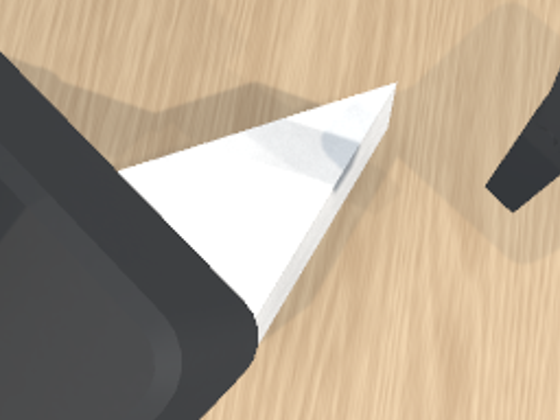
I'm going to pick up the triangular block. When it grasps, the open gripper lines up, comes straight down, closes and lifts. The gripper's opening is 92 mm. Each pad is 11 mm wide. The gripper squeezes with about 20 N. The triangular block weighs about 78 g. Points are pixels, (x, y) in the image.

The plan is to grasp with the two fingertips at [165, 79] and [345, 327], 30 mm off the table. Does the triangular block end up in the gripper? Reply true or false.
true
